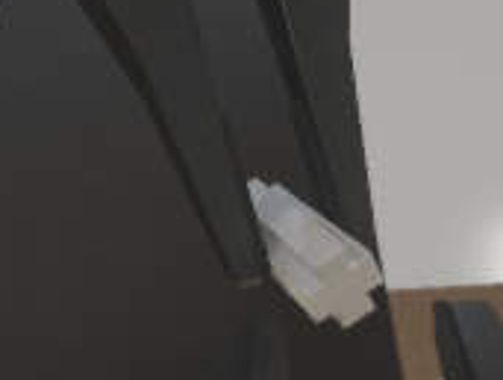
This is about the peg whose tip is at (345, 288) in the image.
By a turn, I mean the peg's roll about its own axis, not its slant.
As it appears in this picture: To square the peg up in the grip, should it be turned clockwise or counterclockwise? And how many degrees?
clockwise, 20°
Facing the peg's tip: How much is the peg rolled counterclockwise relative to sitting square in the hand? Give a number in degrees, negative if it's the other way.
20
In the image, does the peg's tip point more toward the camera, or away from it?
toward
